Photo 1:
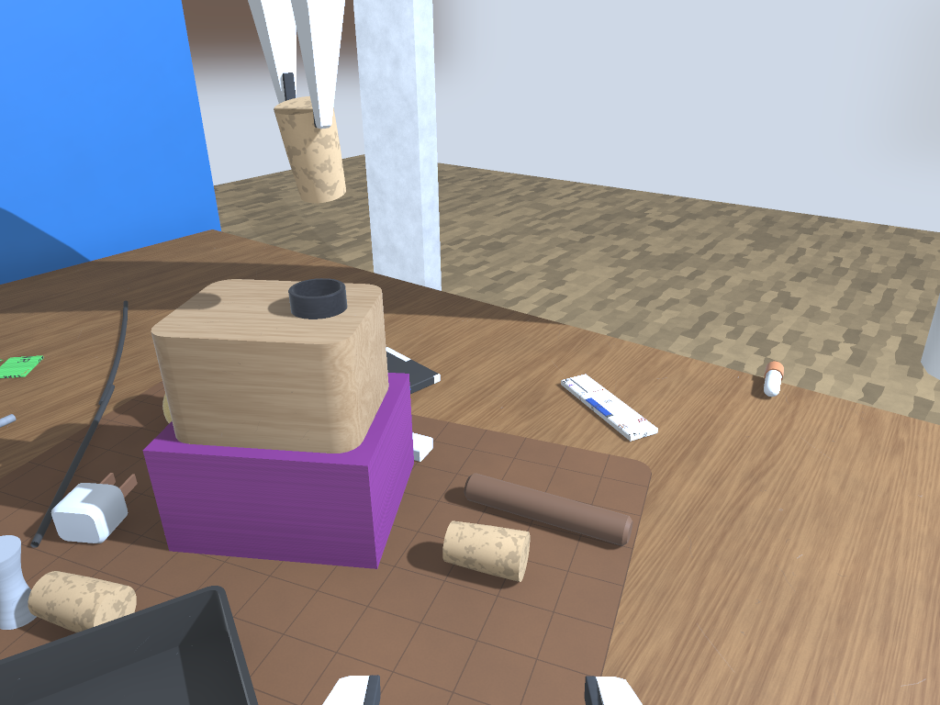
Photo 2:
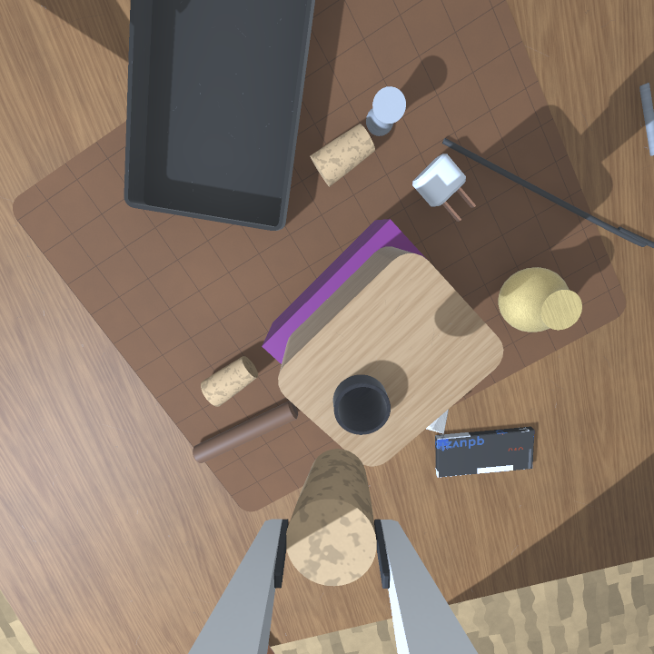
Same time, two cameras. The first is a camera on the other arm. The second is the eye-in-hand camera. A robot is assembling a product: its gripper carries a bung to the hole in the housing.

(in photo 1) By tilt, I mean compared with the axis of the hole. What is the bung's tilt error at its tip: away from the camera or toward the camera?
The tip is off by 9.6° away from the camera.
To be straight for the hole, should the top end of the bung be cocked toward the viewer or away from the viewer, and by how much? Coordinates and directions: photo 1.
Away from the viewer, 9.6°
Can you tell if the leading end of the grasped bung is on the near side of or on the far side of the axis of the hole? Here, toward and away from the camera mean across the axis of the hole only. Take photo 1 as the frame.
Near side
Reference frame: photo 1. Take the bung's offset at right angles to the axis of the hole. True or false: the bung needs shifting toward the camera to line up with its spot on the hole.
False
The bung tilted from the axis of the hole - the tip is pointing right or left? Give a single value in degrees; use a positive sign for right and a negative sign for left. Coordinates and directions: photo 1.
6.7
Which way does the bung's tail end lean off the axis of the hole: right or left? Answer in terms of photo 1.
Left
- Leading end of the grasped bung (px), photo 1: (323, 193)
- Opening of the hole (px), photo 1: (317, 287)
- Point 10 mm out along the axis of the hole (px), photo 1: (314, 267)
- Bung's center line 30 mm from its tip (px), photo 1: (307, 122)
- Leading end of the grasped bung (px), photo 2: (338, 475)
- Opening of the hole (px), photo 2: (362, 409)
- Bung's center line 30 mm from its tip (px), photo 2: (332, 526)
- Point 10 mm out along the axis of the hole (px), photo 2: (365, 420)
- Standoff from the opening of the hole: 45.8 mm
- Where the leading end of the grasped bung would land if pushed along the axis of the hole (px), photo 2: (333, 413)
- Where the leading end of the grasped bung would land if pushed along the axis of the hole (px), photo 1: (334, 294)
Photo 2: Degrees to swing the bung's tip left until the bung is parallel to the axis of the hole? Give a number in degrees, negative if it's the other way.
4.1
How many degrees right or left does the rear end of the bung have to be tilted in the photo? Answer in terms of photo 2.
4.1° right.
